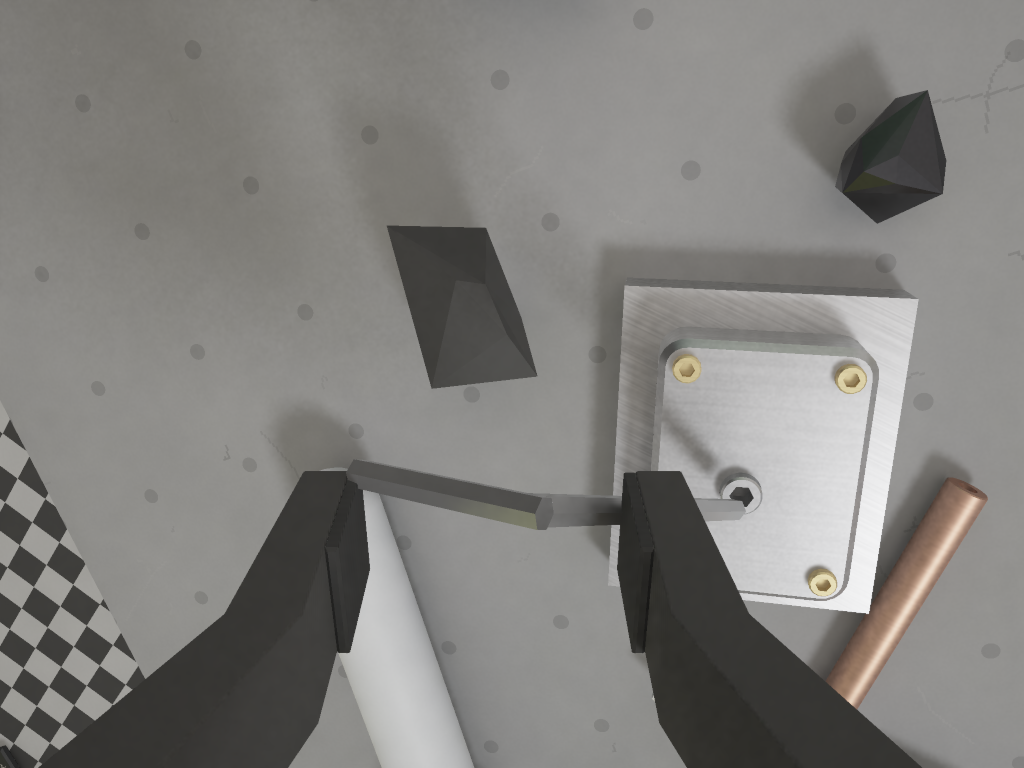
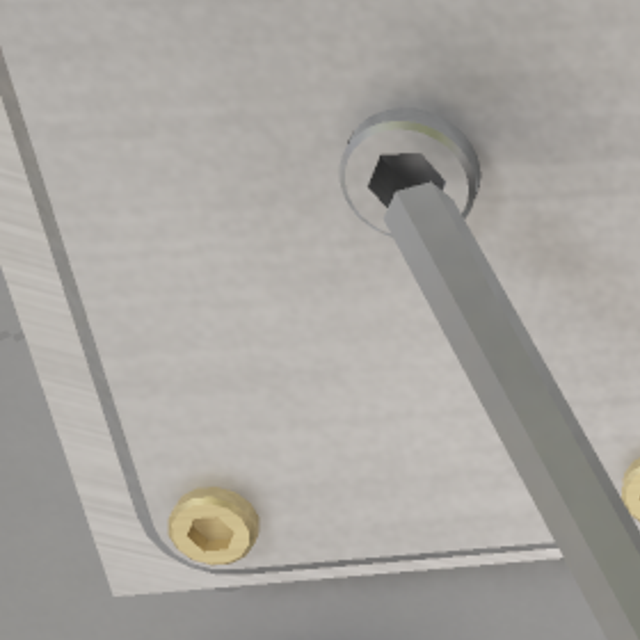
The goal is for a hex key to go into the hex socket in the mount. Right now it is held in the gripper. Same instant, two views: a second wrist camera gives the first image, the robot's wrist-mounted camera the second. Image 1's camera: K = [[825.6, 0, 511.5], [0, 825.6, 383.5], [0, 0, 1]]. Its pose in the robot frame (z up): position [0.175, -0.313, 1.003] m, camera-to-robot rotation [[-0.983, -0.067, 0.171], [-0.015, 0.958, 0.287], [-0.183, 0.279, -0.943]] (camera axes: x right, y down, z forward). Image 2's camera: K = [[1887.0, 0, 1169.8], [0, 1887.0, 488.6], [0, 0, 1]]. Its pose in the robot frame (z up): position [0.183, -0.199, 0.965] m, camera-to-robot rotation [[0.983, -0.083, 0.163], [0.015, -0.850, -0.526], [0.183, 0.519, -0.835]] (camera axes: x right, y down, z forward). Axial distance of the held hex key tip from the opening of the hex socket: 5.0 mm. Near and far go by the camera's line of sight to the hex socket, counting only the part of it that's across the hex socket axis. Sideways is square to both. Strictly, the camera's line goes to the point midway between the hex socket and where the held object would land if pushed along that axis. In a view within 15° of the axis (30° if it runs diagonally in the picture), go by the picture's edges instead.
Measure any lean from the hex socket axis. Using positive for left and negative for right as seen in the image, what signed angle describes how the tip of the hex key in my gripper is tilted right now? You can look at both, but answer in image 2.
31°

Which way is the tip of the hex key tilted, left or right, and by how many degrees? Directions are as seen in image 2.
Left, 31 degrees

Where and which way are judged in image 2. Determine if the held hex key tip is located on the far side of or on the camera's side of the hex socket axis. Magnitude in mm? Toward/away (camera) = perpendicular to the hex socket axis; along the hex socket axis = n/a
Camera's side, 1.2 mm

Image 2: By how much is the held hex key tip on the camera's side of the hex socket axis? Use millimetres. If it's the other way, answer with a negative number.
1.2

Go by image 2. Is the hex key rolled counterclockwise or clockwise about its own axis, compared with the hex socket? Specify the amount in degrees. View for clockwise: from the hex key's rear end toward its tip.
0°

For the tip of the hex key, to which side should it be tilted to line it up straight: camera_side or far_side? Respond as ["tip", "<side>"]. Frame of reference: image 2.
["tip", "far_side"]

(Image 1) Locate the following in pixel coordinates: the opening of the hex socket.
(741, 496)

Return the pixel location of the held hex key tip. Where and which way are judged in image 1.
(735, 509)

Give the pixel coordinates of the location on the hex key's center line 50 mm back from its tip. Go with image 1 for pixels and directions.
(626, 510)

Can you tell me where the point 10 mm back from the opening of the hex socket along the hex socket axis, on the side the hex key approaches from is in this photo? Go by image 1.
(745, 518)

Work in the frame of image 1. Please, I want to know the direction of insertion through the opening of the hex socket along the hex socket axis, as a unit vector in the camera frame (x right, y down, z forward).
[0.18, -0.28, 0.94]

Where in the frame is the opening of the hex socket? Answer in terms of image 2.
(407, 184)

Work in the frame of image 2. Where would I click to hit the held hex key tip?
(416, 206)

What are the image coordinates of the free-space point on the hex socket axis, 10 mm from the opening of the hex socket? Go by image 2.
(380, 250)

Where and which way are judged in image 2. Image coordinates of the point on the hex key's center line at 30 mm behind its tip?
(615, 568)

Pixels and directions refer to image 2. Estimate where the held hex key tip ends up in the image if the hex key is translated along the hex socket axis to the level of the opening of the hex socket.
(428, 174)

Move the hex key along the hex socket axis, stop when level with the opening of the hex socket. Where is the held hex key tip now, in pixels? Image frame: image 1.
(733, 498)
